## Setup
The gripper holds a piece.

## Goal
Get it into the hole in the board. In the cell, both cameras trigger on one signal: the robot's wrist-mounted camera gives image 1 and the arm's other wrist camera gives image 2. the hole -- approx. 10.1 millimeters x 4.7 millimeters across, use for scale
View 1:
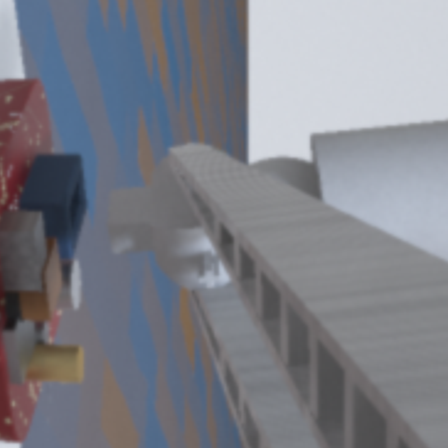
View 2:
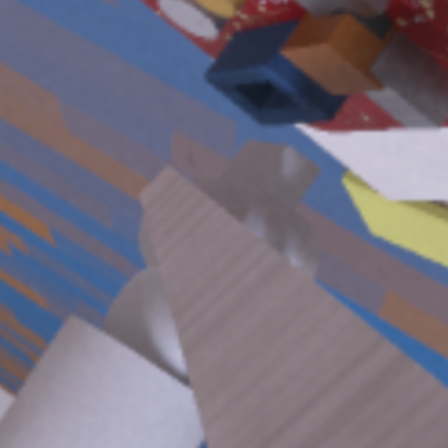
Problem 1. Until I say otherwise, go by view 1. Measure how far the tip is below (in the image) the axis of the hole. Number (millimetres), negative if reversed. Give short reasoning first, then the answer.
Tip at (111, 221), hole at (77, 205)
Gap along the axis ≈ 6.1 mm
Pushed straight in, it lands at (67, 220)
Its miss has a component of 15.6 px down in the image
Scale that way ≈ 6.98 px/mm
Offset = 15.6 / 6.98 = 2.2 mm
Answer: 2.2

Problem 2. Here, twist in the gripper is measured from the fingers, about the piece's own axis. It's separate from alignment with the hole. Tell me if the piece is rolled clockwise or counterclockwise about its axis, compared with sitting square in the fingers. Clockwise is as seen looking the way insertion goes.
Counterclockwise

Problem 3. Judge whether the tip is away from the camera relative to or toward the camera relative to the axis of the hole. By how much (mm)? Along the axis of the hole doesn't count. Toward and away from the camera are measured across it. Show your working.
View 1: tip at (111, 221), hole at (77, 205)
View 2: tip at (283, 153), hole at (263, 99)
Let g be the gap along the axis, d the offset away from view 1's camera, and s the offset downward in view 1
s ≈ 2.2 mm
In view 1 it looks 4.5 mm out along the axis: 0.98 g + 0.18 d = 4.5
In view 2 it looks 4.8 mm across the axis (right is positive): -0.79 d - 0.62 s = 4.8
Solving: g = 6.0 mm, d = -7.8 mm
Answer: Toward, 7.8 mm

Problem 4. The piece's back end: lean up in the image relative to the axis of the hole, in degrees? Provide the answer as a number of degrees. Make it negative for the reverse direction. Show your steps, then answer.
Tip at (111, 221)
30 mm back along its center line: (346, 200)
If it were straight, that would be at (348, 222)
The difference has a component of 21.9 px up in the image
At about 7.77 px/mm, that's 21.9 / 7.77 = 2.8 mm
Its back end leans asin(2.8 / 30) = 5° that way, so its tip points down in the image
Answer: 5

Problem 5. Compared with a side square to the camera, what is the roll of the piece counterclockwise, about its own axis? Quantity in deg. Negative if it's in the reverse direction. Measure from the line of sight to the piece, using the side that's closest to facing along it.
30

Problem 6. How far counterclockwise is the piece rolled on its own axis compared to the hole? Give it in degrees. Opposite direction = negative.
0
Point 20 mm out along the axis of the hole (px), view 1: (220, 205)
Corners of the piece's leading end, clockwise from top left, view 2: (248, 140), (288, 144), (320, 167), (278, 161)
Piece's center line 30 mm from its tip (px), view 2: (127, 388)
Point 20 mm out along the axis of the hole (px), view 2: (162, 242)
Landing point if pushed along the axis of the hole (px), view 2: (315, 108)
